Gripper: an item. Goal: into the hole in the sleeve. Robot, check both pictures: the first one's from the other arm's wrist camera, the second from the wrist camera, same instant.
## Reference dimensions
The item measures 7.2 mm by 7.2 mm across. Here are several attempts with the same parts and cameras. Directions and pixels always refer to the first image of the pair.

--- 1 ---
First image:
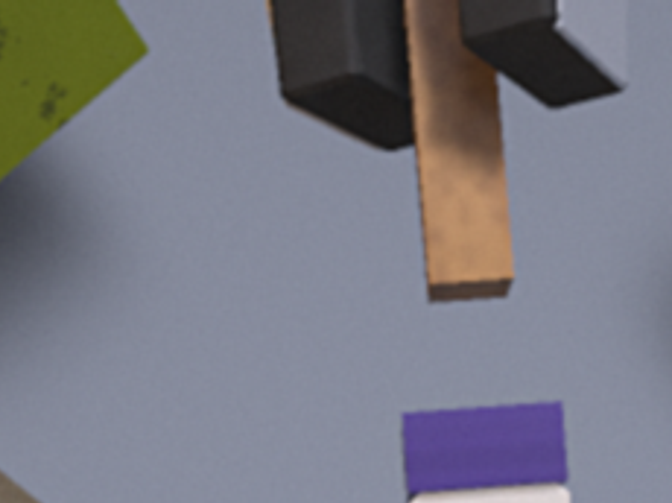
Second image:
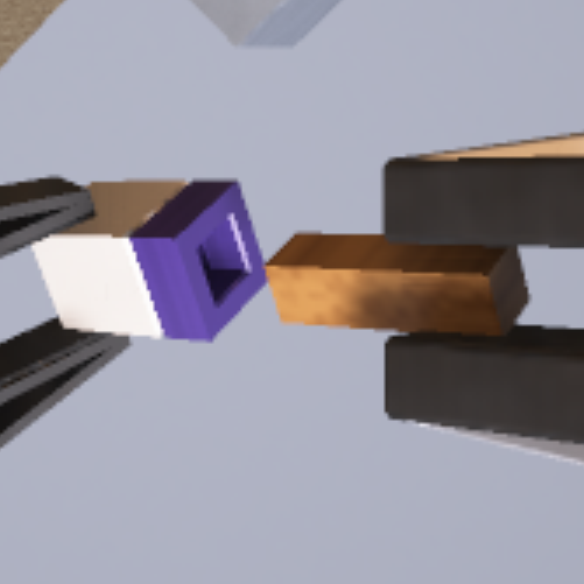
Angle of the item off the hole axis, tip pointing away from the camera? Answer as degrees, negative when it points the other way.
0
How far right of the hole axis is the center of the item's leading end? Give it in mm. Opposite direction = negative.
0
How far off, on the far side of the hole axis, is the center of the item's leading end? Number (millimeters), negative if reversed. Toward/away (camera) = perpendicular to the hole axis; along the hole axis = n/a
-3
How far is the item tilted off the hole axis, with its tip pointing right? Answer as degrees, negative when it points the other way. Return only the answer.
0
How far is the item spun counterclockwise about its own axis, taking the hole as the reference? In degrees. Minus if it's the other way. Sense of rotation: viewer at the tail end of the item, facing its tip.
0

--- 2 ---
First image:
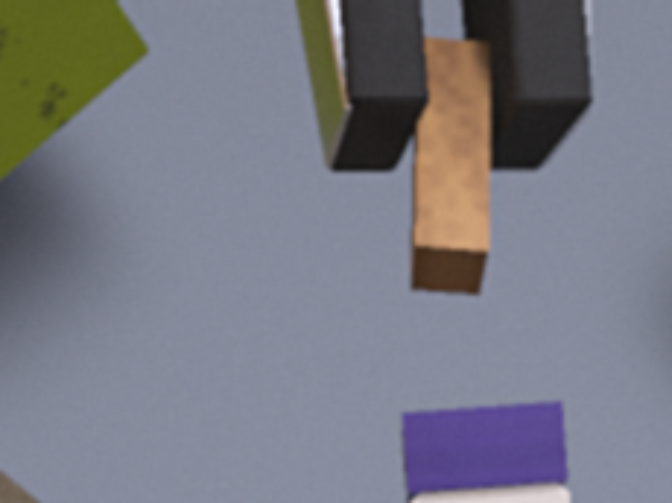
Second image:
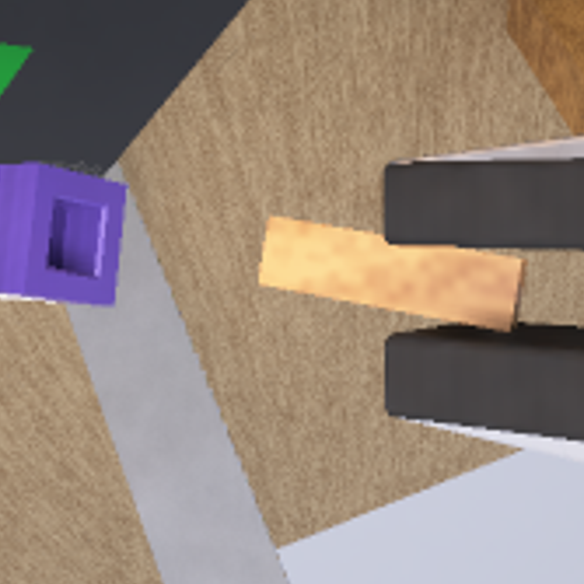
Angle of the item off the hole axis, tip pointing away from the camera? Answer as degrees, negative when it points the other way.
-23
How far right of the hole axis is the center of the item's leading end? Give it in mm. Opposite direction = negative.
-2
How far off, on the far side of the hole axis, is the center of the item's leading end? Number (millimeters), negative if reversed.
13
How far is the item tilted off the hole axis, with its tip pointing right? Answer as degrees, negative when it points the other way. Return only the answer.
-4
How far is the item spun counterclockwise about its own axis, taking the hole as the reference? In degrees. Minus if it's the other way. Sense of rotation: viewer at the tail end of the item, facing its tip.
4

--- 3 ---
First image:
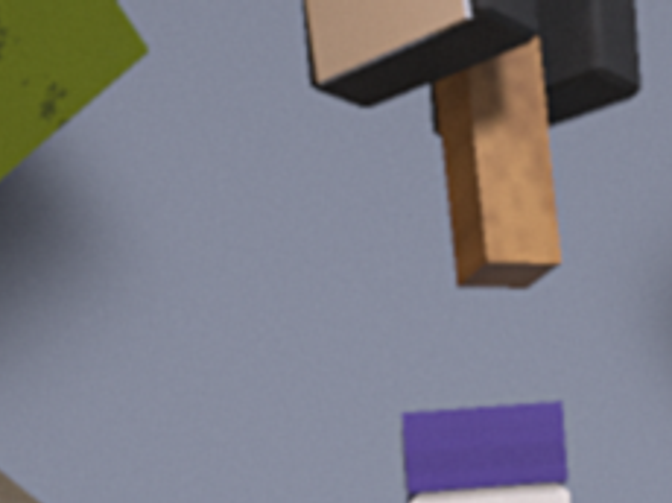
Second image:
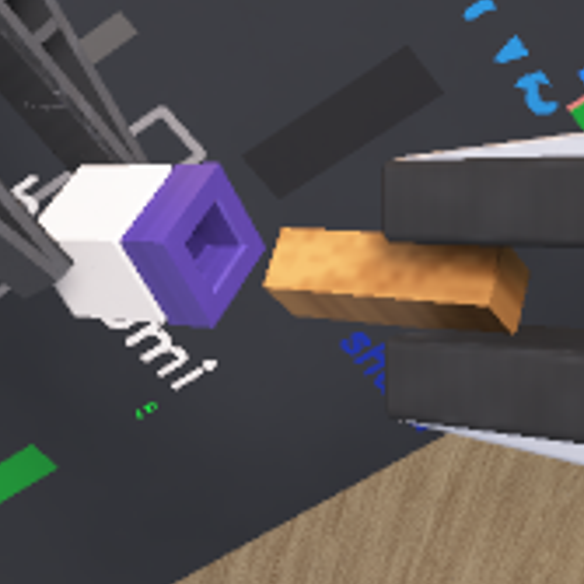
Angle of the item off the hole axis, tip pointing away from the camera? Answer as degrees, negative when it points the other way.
-3
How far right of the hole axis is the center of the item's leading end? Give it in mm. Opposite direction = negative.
4
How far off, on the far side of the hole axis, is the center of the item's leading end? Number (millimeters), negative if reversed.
0
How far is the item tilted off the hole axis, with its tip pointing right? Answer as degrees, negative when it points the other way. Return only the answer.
2
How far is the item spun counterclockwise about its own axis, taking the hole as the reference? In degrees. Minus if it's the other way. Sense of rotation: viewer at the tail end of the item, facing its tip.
19
